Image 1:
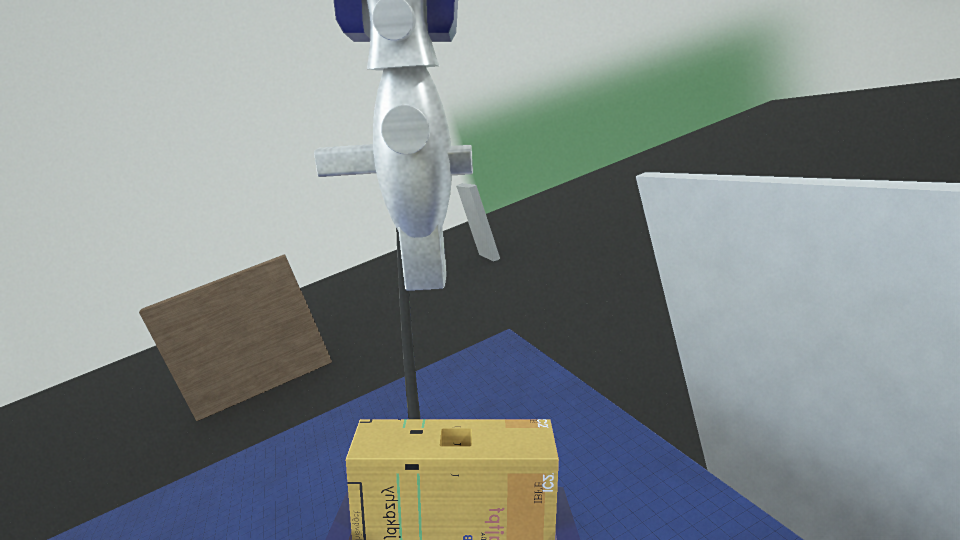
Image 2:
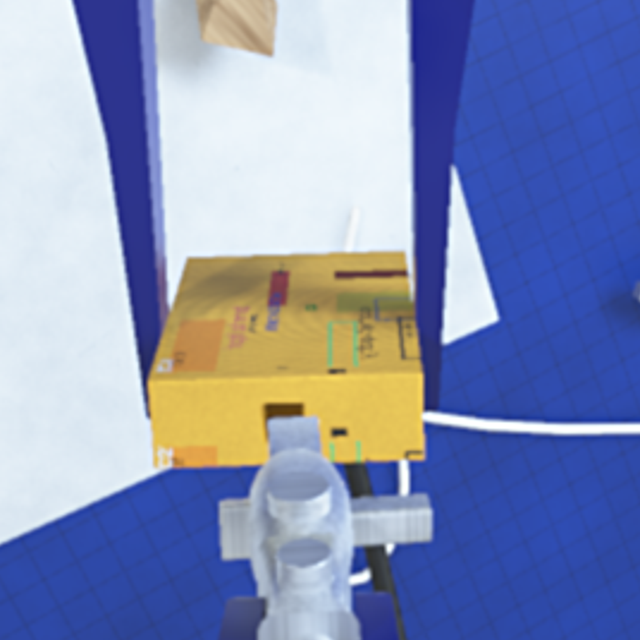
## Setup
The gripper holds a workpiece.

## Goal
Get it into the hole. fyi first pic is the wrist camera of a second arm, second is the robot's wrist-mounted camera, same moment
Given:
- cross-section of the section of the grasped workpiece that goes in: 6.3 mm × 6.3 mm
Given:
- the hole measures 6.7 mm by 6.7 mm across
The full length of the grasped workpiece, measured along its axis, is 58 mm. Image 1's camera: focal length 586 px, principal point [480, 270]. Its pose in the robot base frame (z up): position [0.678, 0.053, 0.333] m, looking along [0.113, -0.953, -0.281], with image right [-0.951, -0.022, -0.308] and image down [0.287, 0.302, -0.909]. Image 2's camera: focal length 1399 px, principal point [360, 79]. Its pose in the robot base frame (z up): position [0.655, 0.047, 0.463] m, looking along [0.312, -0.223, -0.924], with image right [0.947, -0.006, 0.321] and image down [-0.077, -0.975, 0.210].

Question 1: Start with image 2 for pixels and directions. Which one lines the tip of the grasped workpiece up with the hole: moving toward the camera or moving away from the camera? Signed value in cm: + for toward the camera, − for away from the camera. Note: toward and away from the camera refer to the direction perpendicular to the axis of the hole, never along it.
-1.8
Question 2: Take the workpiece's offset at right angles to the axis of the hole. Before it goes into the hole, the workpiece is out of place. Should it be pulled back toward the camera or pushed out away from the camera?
Pushed out
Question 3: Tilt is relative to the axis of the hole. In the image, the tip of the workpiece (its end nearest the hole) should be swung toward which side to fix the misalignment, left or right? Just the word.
right
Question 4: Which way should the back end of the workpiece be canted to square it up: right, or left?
It should be canted left.
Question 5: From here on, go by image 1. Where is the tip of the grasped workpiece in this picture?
[426, 283]
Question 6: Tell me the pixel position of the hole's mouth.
[456, 437]
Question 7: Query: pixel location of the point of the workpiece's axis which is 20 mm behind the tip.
[414, 159]
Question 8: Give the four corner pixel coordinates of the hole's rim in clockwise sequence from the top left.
[441, 428], [472, 428], [471, 446], [439, 446]
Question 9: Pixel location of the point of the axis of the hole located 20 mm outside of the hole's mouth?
[454, 351]
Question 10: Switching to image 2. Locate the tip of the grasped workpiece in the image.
[293, 439]
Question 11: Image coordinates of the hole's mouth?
[283, 422]
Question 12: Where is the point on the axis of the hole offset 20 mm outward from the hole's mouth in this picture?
[278, 487]
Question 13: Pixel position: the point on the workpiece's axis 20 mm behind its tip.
[299, 523]
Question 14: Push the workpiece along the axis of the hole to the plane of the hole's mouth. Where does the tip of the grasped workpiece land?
[302, 314]
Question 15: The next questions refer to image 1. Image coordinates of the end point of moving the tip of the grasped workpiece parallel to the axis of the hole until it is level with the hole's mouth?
[432, 493]
